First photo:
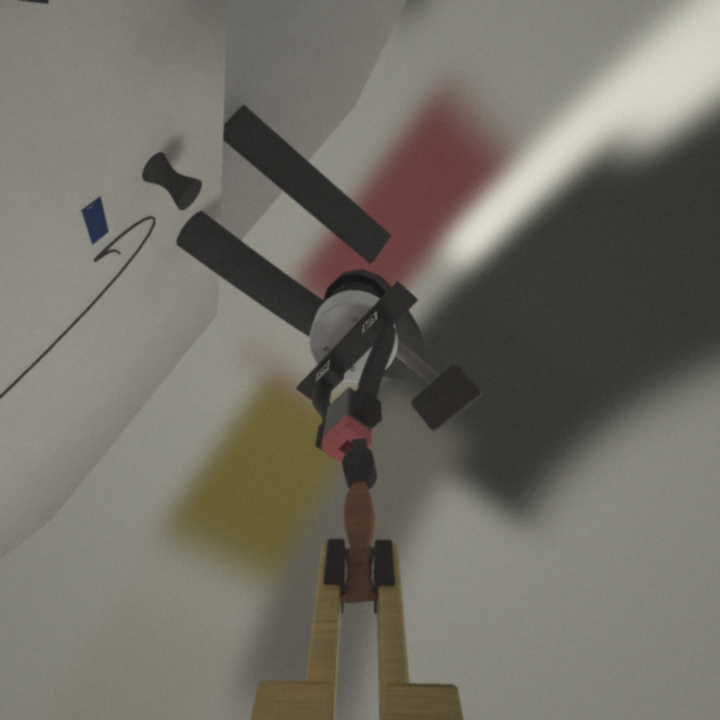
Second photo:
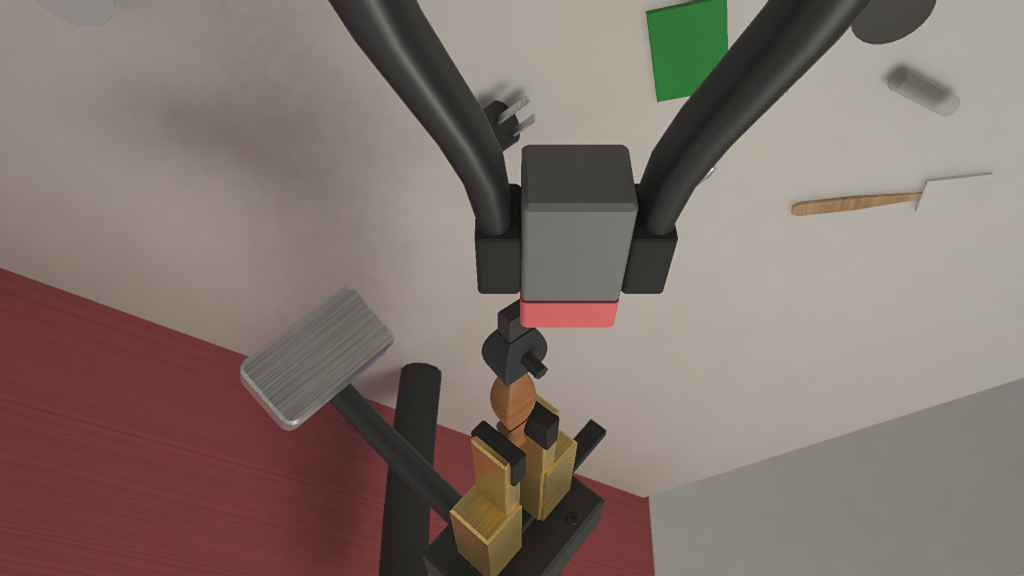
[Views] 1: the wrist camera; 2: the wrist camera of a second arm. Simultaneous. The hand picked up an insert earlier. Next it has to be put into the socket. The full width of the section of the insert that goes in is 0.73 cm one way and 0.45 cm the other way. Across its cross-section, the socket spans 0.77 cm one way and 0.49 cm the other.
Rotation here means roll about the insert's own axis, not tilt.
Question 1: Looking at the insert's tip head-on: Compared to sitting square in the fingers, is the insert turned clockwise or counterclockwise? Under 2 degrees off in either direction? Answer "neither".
clockwise

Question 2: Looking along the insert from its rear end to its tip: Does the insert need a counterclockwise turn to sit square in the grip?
no
